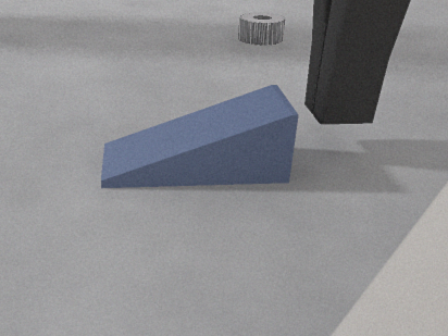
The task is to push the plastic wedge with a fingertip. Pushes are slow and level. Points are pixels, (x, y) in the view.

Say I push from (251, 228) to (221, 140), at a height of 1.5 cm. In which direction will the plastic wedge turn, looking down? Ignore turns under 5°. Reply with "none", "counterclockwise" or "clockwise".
none

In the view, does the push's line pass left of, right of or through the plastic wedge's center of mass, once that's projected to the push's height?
Through it

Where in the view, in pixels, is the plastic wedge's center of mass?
(216, 143)

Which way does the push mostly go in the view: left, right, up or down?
up
